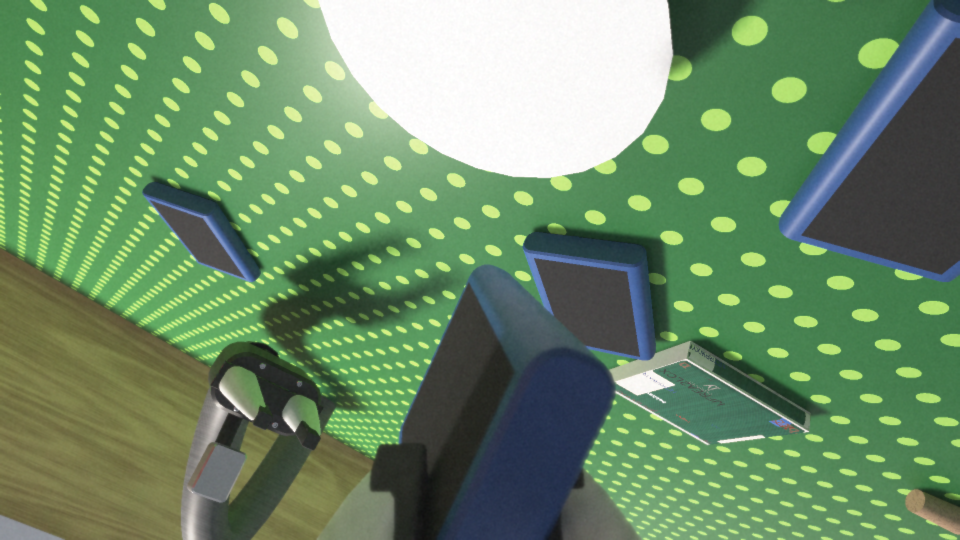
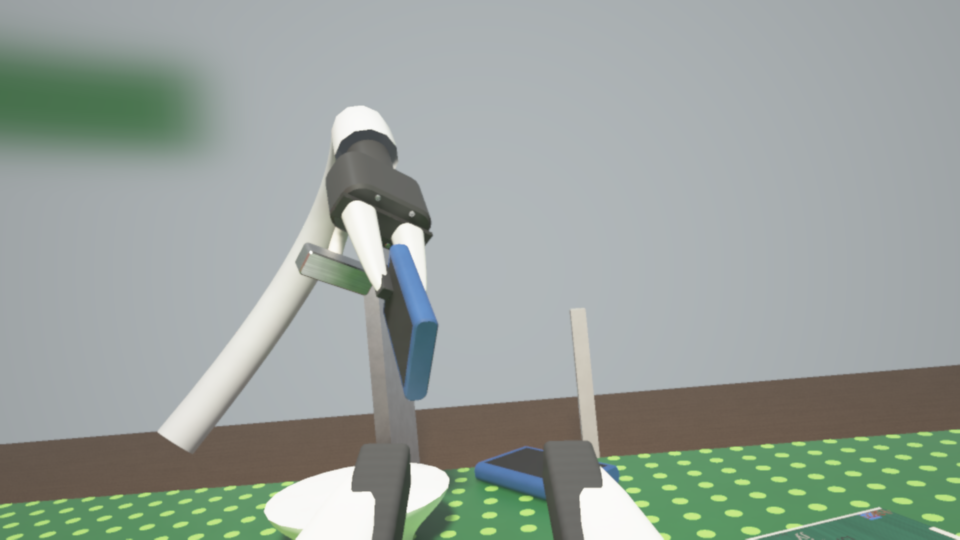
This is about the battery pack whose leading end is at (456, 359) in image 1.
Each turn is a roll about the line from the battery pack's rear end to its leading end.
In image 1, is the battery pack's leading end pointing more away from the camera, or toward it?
Away
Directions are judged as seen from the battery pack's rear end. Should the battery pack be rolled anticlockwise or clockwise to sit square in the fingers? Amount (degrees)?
Anticlockwise, 25.3°
